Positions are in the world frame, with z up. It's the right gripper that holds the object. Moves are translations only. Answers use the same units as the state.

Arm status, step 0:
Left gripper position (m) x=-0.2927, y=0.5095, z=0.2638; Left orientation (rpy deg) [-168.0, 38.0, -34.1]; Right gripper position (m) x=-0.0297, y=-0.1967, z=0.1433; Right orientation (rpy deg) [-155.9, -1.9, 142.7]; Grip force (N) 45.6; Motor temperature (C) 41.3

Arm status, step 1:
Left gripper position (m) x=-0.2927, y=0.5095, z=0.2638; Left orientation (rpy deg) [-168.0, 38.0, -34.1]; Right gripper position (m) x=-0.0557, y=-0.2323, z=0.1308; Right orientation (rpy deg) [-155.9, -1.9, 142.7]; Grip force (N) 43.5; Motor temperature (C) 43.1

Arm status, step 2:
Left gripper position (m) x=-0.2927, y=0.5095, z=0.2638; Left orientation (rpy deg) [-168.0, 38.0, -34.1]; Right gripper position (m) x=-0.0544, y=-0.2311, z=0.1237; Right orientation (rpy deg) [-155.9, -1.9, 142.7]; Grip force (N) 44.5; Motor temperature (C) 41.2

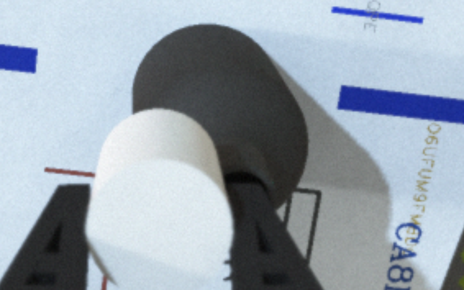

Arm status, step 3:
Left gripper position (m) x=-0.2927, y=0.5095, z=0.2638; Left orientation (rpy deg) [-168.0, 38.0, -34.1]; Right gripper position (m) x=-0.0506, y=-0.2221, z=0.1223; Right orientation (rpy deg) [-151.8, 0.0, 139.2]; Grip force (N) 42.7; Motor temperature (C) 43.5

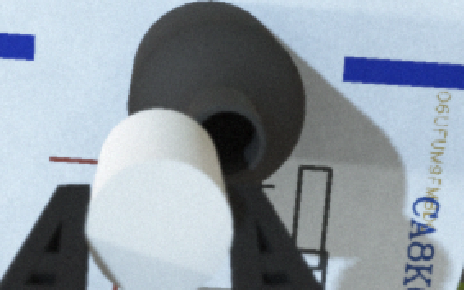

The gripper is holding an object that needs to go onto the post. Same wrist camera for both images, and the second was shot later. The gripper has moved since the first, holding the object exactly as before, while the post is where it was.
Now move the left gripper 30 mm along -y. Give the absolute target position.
x=-0.2927, y=0.4795, z=0.2638

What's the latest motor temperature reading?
43.5 C
